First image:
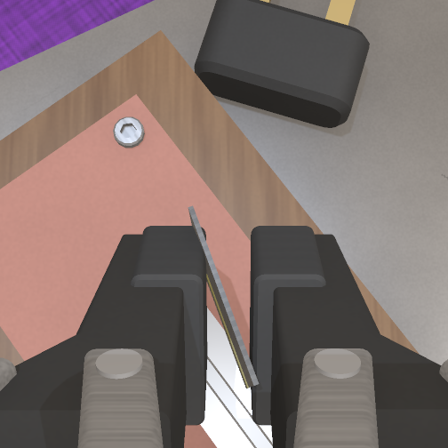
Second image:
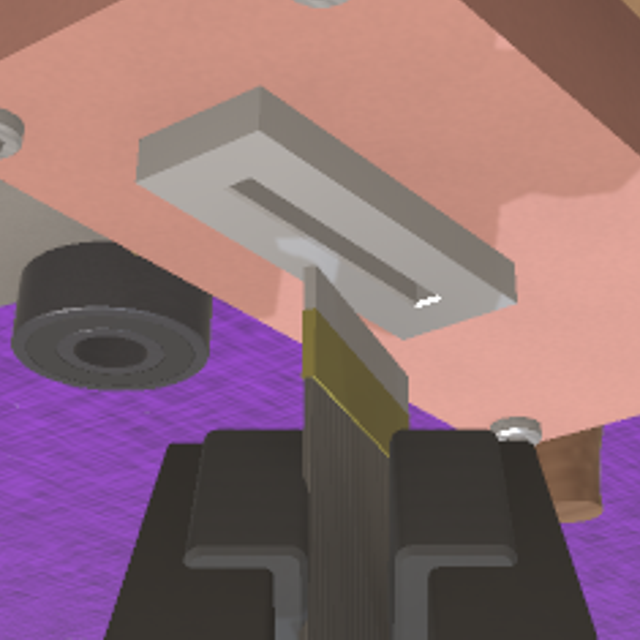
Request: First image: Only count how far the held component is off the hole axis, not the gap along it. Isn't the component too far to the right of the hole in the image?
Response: No
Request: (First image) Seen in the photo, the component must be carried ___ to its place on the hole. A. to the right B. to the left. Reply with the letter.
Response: A
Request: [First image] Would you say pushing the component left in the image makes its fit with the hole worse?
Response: Yes
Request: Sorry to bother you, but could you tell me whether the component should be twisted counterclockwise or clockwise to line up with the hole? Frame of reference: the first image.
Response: Counterclockwise
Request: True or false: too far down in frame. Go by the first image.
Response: False
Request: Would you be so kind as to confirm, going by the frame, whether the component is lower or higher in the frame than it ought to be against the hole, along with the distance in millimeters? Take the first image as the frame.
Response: Higher, 14.6 mm
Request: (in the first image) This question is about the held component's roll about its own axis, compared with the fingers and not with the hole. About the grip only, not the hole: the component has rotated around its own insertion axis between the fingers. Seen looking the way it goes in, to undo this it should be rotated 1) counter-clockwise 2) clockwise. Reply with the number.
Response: 2
